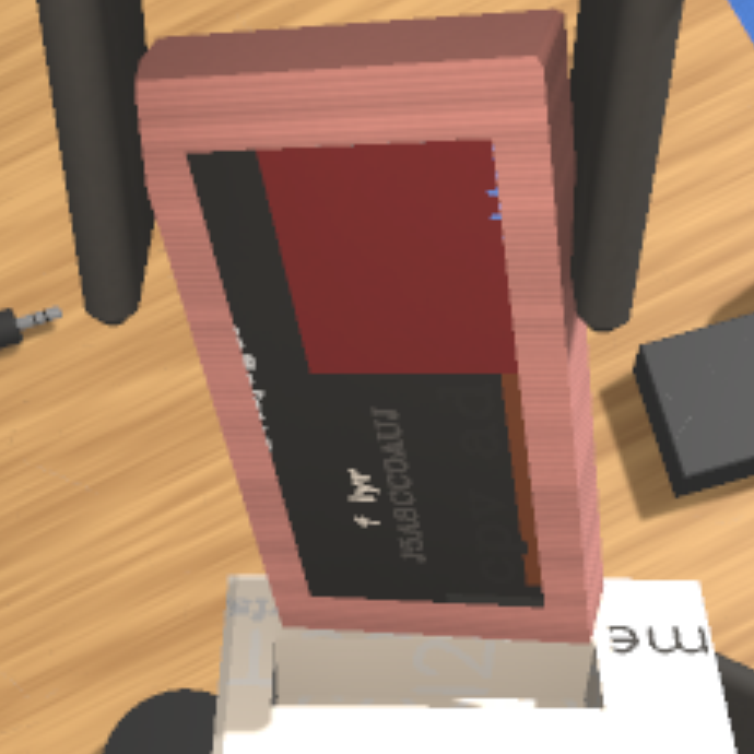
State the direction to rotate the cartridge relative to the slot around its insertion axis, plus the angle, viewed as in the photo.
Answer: counterclockwise, 15°
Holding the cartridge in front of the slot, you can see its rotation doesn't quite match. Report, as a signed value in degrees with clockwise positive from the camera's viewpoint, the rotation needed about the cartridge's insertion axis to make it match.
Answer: -15 degrees
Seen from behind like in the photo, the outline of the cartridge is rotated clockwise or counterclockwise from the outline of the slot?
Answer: clockwise
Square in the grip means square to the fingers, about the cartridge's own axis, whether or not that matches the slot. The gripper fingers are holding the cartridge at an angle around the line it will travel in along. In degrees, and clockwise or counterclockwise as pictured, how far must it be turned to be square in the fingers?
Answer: 15 degrees, counterclockwise
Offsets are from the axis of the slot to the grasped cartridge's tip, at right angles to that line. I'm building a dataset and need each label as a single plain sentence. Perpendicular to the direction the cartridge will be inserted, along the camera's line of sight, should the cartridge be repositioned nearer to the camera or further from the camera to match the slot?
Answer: It should be repositioned nearer to the camera.
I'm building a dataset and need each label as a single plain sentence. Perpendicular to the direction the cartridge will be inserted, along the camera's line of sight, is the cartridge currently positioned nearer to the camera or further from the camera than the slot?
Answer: It is positioned further from the camera.
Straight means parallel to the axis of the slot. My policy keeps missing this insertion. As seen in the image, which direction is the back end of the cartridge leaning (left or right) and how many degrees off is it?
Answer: Left, 11 degrees
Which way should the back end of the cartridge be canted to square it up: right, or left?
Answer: It should be canted right.
